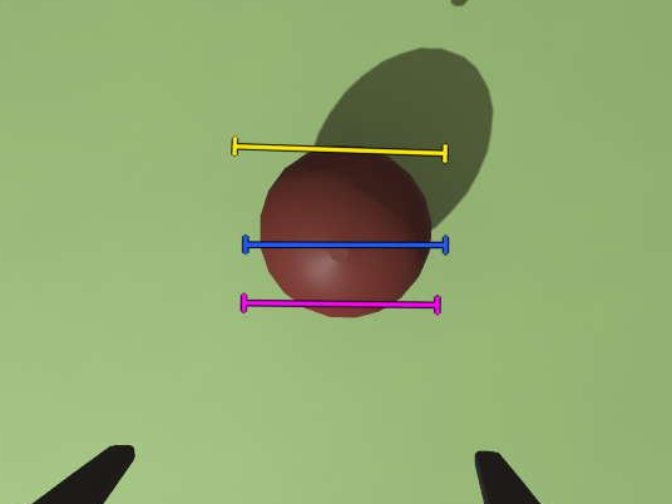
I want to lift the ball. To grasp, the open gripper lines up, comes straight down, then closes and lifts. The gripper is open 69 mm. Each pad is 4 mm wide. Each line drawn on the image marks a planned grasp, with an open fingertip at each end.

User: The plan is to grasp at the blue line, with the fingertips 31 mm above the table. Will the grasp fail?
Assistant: No.
